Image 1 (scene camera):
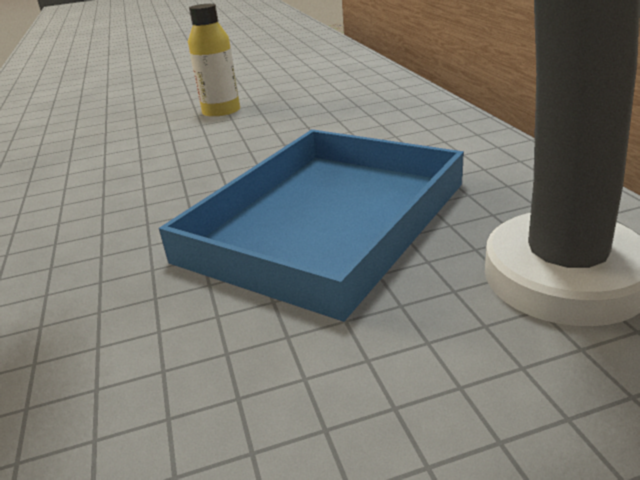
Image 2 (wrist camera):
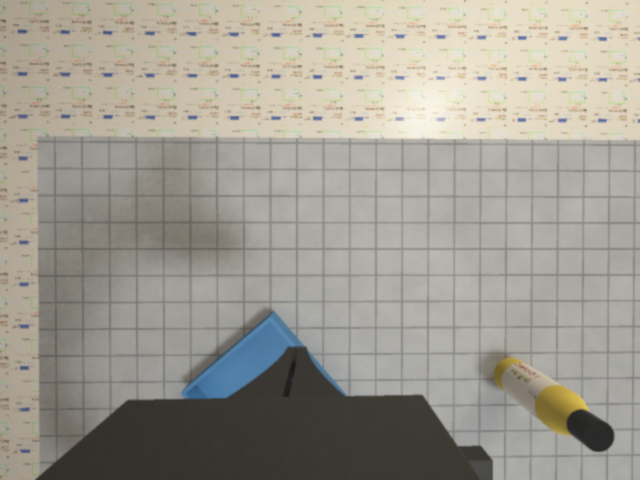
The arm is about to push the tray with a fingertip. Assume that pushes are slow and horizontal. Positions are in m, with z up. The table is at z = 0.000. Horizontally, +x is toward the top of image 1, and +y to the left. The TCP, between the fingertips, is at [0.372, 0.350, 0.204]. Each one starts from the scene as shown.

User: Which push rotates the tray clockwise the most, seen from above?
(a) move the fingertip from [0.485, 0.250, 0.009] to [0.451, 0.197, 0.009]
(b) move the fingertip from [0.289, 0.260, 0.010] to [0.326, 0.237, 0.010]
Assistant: (a)
